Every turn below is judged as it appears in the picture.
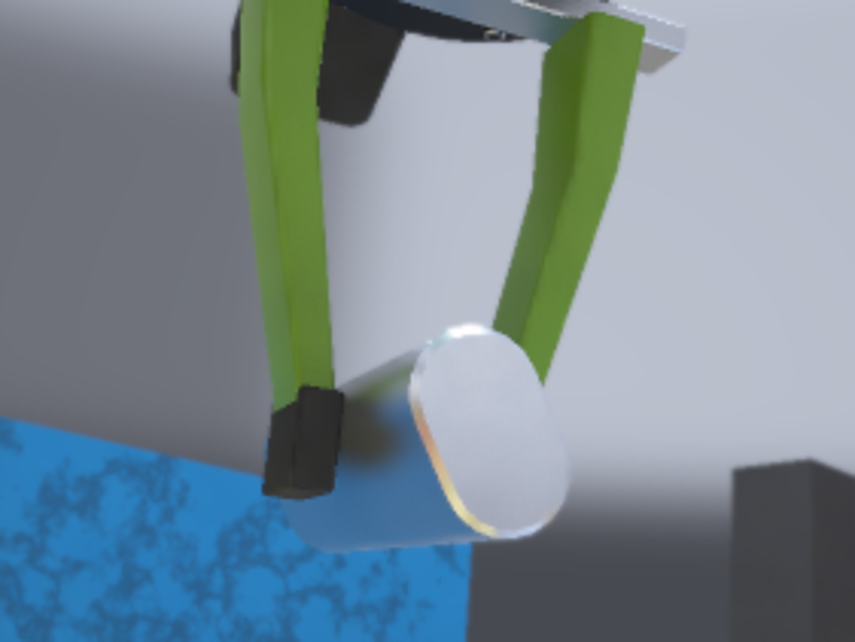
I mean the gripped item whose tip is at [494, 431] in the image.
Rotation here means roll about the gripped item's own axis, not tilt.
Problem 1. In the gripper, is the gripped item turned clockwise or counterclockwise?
counterclockwise
